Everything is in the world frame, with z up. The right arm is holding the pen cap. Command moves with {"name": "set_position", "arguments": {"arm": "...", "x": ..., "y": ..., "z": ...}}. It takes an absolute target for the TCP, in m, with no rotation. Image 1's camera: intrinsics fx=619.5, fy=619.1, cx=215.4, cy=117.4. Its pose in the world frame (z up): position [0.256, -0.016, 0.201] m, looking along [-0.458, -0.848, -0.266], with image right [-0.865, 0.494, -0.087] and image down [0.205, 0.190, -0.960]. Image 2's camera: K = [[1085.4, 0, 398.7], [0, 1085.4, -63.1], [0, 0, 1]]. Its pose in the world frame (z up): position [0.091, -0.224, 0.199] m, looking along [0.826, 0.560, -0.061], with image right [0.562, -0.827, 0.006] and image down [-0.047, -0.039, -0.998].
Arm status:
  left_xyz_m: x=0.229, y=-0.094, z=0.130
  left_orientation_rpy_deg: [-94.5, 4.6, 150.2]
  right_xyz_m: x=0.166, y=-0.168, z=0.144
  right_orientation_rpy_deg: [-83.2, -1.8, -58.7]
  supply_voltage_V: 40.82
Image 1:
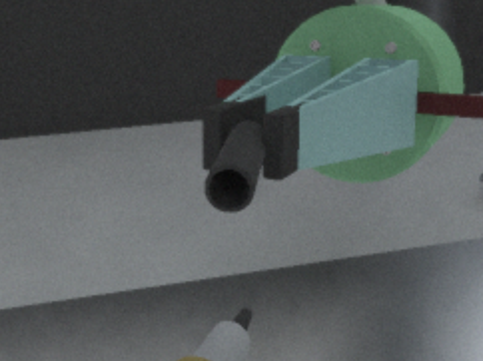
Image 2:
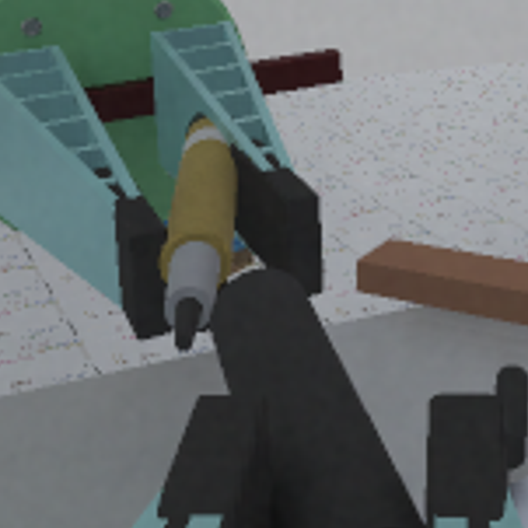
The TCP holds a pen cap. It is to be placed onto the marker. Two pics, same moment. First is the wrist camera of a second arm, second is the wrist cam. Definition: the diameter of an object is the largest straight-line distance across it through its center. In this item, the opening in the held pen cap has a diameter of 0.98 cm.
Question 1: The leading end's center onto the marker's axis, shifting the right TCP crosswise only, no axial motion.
{"name": "set_position", "arguments": {"arm": "right", "x": 0.160, "y": -0.158, "z": 0.126}}

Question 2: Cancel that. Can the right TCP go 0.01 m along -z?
{"name": "set_position", "arguments": {"arm": "right", "x": 0.166, "y": -0.168, "z": 0.134}}
